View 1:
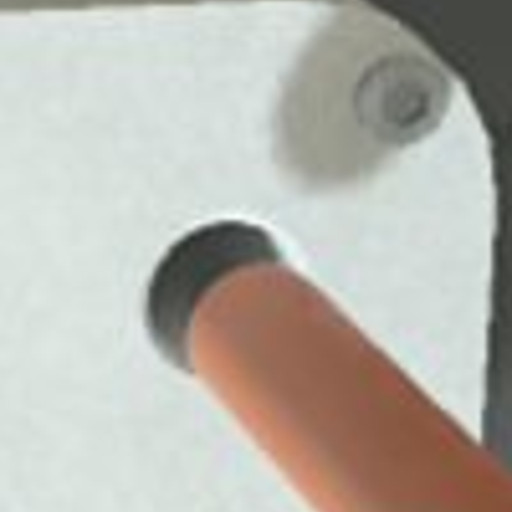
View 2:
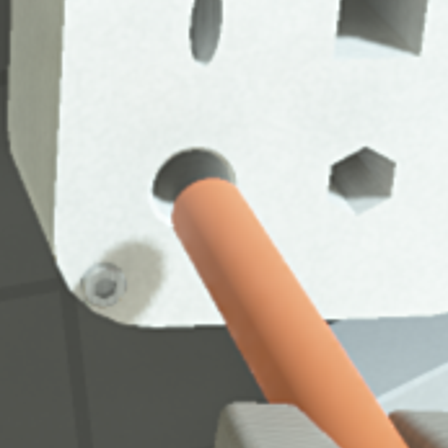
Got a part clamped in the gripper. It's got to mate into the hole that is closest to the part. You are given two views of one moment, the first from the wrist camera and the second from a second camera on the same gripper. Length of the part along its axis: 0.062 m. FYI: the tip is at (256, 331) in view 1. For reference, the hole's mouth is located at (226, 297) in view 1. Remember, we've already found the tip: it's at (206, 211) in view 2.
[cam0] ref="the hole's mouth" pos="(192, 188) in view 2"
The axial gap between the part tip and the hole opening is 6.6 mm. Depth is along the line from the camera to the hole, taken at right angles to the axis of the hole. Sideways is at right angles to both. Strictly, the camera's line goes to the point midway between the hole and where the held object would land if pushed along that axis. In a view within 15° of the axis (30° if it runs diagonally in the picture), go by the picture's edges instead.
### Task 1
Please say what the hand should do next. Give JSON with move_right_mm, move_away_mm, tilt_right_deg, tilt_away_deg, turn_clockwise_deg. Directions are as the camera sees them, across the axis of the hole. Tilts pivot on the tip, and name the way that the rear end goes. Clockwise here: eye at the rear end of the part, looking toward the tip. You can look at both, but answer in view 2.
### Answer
{"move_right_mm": -0.1, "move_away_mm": 0.1, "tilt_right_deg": 0, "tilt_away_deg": 0, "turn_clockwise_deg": 0}
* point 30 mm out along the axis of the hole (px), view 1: (379, 455)
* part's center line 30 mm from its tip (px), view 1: (417, 501)
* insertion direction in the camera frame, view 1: [-0.04, -0.35, 0.94]
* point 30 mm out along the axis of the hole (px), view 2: (263, 309)
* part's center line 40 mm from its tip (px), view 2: (313, 387)
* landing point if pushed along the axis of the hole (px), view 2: (192, 187)
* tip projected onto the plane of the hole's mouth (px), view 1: (225, 299)
